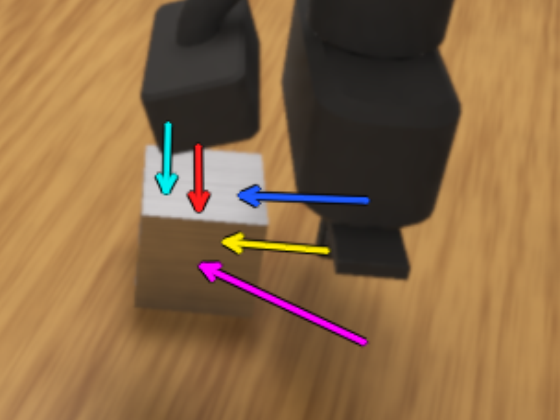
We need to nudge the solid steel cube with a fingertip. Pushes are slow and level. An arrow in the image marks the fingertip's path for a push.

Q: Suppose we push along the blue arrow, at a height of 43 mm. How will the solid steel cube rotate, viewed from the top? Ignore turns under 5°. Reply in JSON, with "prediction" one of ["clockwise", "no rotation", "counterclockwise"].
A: {"prediction": "no rotation"}
